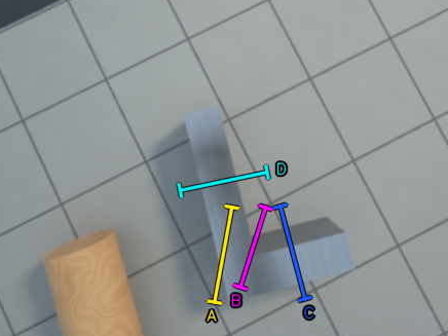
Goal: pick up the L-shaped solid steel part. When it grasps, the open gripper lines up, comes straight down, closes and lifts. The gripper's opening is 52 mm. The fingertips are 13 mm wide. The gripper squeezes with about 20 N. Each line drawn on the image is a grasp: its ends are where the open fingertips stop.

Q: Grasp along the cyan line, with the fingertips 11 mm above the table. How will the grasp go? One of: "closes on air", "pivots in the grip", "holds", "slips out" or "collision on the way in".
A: holds
